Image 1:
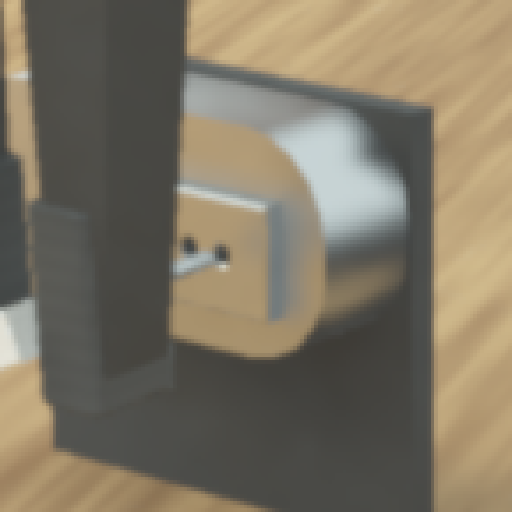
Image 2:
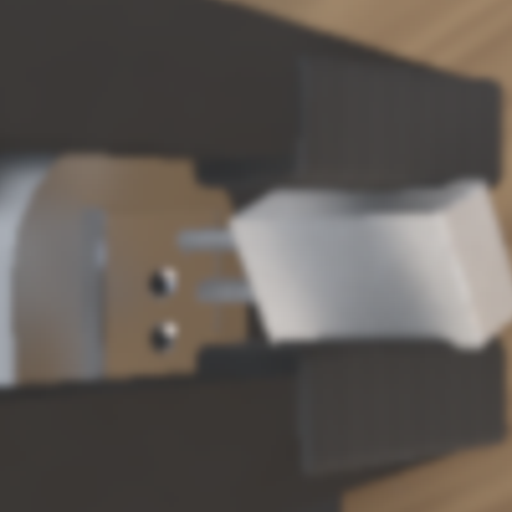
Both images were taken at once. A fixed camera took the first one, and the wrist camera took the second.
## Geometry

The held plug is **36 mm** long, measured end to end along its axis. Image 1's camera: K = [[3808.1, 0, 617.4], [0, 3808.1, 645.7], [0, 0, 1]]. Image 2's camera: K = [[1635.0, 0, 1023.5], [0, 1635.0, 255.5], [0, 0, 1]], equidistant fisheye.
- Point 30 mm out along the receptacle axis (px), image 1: (24, 309)
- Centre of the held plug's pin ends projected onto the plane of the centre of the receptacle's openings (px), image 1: (231, 251)

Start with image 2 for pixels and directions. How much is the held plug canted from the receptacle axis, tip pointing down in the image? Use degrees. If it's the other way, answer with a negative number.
+1

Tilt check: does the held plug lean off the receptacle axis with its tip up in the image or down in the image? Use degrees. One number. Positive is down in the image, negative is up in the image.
+1
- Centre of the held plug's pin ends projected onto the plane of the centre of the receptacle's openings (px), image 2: (155, 265)
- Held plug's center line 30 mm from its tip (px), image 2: (431, 263)
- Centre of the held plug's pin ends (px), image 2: (195, 266)

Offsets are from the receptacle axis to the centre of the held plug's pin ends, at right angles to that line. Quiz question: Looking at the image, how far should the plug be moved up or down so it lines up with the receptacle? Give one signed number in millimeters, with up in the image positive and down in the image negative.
-4.2 mm
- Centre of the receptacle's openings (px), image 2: (161, 311)
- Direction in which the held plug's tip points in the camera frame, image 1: [0.58, -0.34, 0.74]

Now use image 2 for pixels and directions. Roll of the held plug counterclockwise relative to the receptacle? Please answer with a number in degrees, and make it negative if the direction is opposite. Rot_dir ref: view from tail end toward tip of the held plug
+26

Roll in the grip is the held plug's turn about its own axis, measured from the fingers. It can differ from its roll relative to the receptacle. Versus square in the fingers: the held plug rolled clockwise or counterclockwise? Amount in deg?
Counterclockwise, 26°

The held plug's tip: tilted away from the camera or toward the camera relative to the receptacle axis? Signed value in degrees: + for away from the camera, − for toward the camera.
-2

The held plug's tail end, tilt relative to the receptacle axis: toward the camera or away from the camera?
Away
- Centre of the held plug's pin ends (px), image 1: (193, 263)

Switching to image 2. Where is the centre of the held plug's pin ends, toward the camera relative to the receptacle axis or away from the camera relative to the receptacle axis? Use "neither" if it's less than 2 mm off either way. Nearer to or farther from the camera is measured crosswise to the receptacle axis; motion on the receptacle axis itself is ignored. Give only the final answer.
neither

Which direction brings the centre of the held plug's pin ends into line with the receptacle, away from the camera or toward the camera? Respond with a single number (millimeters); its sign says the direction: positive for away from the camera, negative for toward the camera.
+1.0
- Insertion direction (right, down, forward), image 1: [0.59, -0.29, 0.75]
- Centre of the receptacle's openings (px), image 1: (204, 251)
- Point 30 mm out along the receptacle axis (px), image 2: (372, 321)
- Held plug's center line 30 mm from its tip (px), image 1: (14, 335)
